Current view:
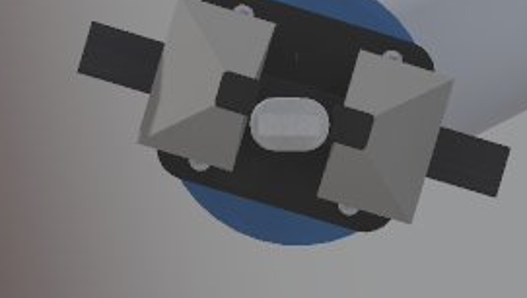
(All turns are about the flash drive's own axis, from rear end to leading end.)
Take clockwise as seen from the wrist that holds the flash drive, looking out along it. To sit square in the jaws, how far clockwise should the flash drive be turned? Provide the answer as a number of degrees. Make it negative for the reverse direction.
-16
